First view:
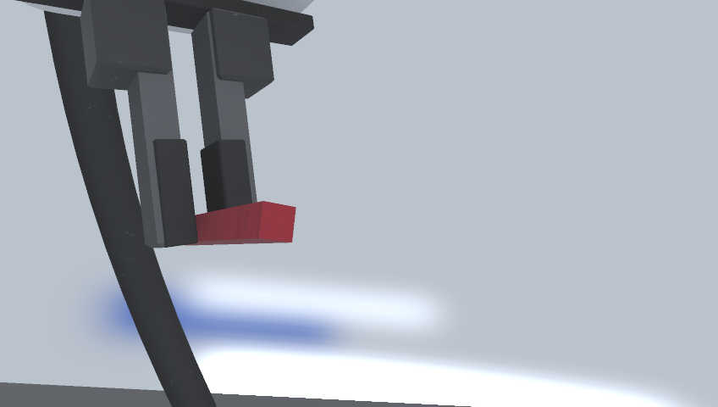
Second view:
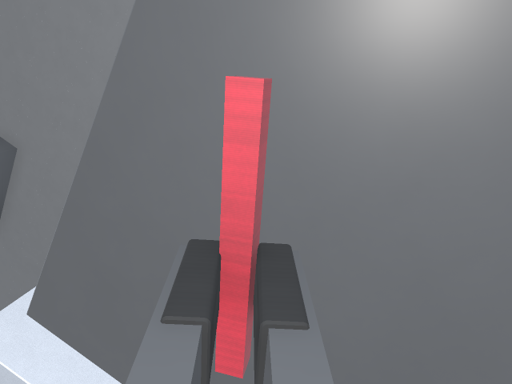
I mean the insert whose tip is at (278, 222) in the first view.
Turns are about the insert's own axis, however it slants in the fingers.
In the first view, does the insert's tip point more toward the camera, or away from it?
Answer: Toward

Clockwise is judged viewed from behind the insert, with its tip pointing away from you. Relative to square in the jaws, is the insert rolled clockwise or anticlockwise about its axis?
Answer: Anticlockwise

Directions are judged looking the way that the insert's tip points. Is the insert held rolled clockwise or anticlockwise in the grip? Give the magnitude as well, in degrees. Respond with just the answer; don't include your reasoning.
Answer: Anticlockwise, 15°
